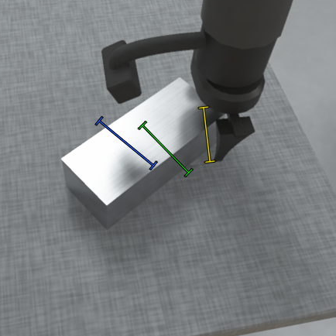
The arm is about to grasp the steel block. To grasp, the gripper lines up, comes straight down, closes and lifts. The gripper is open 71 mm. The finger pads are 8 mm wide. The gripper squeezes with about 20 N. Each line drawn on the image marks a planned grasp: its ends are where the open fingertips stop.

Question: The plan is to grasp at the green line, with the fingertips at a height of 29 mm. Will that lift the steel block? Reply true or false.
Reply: false
